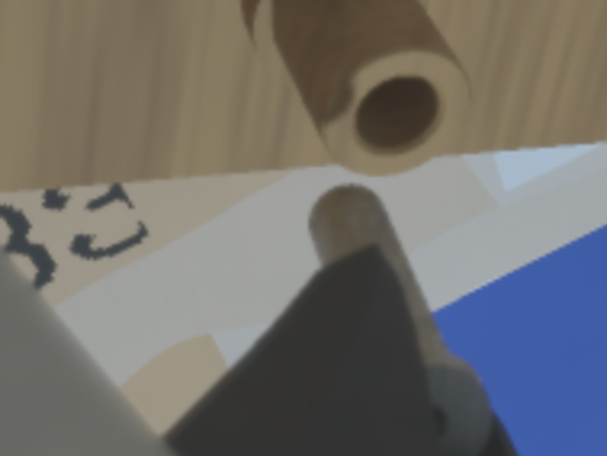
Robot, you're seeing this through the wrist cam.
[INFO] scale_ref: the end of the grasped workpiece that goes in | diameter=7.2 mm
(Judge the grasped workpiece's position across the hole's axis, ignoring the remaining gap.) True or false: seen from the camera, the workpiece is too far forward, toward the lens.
False
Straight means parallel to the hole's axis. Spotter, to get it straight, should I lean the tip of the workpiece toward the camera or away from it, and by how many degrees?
Toward the camera, 17°
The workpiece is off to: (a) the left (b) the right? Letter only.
a
